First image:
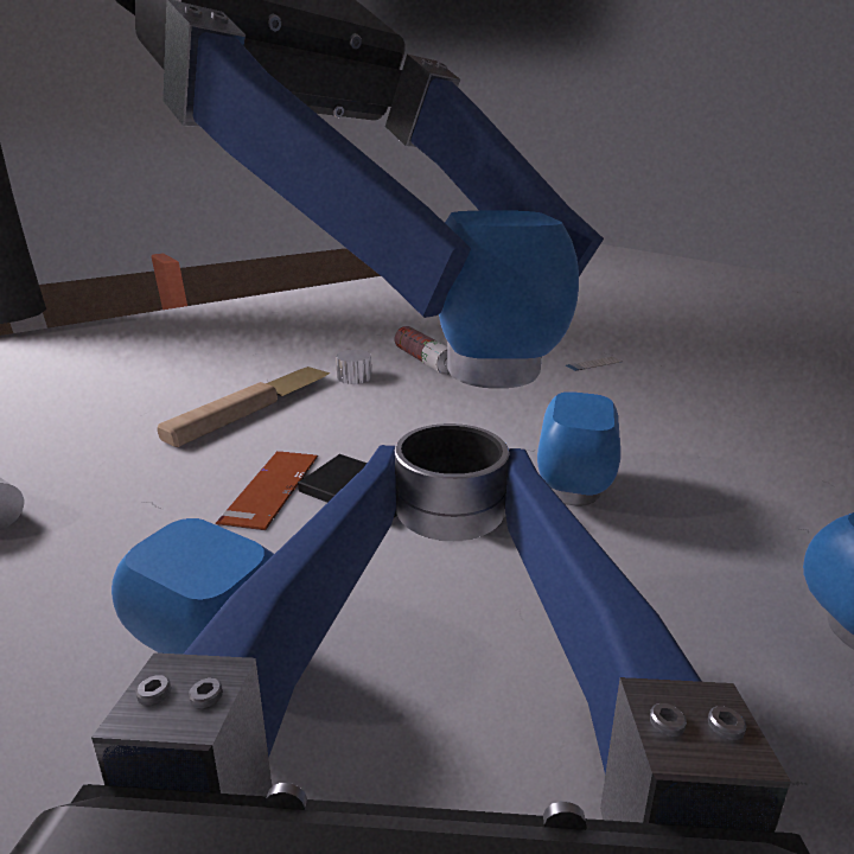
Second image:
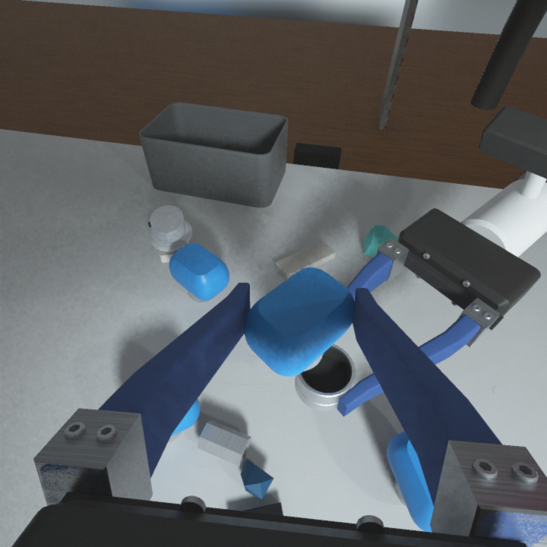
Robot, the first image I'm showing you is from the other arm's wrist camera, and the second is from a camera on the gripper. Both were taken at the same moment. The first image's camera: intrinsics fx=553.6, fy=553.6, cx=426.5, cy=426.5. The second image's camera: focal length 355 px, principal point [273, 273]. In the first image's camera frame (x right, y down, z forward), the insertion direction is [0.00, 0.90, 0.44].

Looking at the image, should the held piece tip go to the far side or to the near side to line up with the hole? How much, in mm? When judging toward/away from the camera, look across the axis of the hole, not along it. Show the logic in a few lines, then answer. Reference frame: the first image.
The first image: tip at [493, 372], hole at [451, 447]
The second image: tip at [297, 348], hole at [325, 367]
Let g be the gap along the axis, d the offset away from the first image's camera, and s the offset to the right in the first image
s ≈ 12.4 mm
In the first image it looks 25.1 mm out along the axis: 0.88 g + 0.47 d - 0.02 s = 25.1
In the second image it looks 6.0 mm out along the axis: 0.46 g - 0.72 d + 0.52 s = 6.0
Solving: g = 21.2 mm, d = 14.2 mm
Answer: 14.2 mm to the near side
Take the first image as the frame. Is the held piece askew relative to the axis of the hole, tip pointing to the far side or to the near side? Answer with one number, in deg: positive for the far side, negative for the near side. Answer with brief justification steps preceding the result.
Tip at [493, 372]
30 mm back along its center line: [498, 278]
If it were straight, that would be at [498, 278]
The difference has a component of 0.0 px to the far side
At about 0.67 px/mm, that's 0.0 / 0.67 = 0.0 mm
Its tail end leans asin(0.0 / 30) = 0° that way
Answer: 0
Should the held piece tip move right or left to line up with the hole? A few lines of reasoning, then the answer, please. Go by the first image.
Tip at [493, 372], hole at [451, 447]
Gap along the axis ≈ 21.1 mm
Pushed straight in, it lands at [489, 429]
Its miss has a component of 37.3 px right
Scale that way ≈ 3.01 px/mm
Offset = 37.3 / 3.01 = 12.4 mm
Answer: Left
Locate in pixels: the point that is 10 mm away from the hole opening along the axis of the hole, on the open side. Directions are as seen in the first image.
[452, 419]
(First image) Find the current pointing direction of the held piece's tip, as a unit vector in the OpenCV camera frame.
[0.00, 0.90, 0.44]
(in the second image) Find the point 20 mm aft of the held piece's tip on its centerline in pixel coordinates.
[299, 330]
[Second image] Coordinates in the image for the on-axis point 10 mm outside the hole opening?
[327, 360]
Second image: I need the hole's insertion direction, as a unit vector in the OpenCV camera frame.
[0.00, 0.66, 0.75]
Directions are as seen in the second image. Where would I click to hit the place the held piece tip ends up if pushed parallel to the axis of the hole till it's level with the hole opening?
[295, 365]
